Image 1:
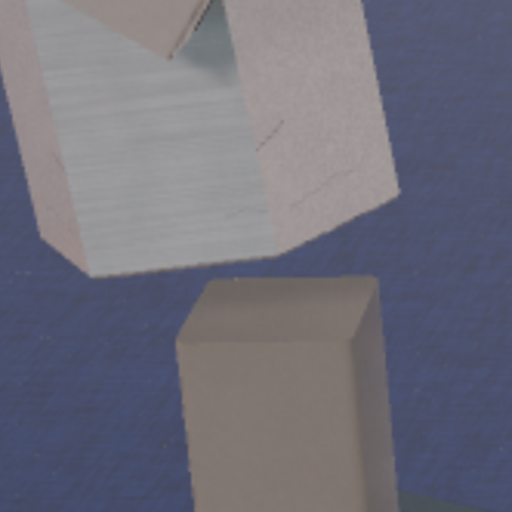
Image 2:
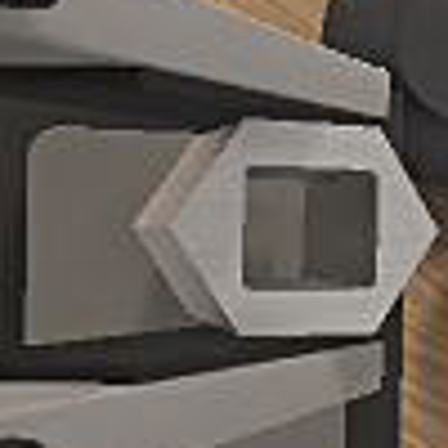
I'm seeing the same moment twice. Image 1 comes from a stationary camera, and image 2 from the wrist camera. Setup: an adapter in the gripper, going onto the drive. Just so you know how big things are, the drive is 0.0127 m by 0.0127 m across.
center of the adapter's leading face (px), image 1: (221, 219)
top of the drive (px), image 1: (279, 309)
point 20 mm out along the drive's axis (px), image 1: (253, 51)
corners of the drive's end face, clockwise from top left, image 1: (209, 278), (380, 276), (351, 340), (172, 343)
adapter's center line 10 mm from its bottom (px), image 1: (192, 87)
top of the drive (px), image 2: (222, 249)
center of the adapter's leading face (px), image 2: (248, 227)
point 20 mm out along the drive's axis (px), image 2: (226, 245)
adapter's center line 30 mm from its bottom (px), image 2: (295, 228)
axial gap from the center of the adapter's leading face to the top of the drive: 8.1 mm
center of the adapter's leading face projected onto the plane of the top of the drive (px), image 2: (246, 230)
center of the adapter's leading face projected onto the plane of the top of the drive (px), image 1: (232, 323)
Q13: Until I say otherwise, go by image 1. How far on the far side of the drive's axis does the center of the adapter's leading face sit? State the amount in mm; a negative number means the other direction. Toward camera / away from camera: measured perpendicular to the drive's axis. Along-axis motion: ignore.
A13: -1.9
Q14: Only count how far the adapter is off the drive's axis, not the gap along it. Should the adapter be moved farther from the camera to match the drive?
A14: Yes
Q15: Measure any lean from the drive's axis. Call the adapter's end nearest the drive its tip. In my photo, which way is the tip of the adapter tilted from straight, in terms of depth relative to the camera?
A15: Toward the camera
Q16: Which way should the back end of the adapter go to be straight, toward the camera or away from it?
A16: Toward the camera, by 4°.
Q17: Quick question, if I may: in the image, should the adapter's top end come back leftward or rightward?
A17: It should come back 6° rightward.
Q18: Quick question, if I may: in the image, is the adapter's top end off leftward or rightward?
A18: It is off 6° leftward.
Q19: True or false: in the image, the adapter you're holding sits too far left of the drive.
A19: True
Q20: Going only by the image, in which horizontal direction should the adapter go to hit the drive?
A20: Rightward
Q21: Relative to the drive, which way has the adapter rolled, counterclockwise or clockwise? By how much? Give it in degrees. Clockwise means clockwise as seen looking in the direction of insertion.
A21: clockwise, 1 deg
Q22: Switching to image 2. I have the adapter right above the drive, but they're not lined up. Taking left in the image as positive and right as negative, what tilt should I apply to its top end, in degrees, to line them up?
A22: 7°
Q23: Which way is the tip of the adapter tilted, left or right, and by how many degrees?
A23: Left, 7 degrees
